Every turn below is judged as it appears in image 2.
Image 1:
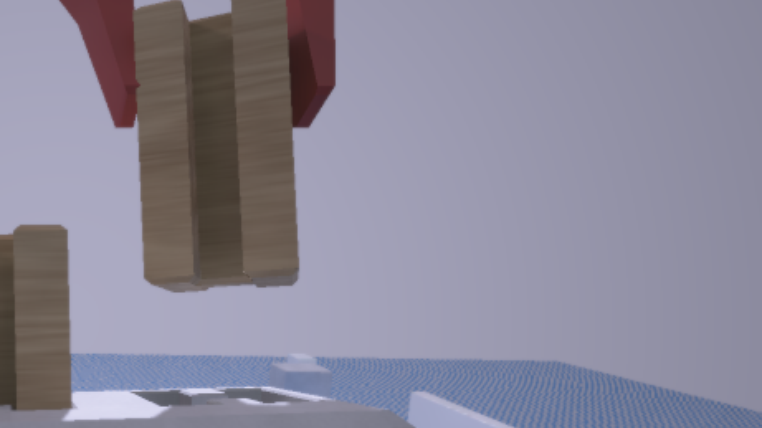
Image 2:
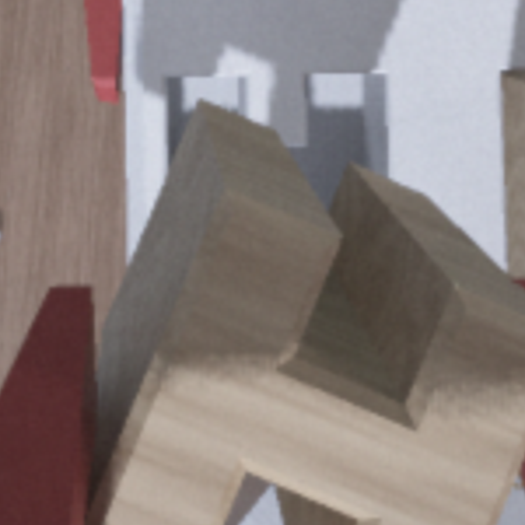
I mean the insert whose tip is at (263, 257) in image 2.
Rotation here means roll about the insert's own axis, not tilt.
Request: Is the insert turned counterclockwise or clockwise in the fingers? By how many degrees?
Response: 24° clockwise

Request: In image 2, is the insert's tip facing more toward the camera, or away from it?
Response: away
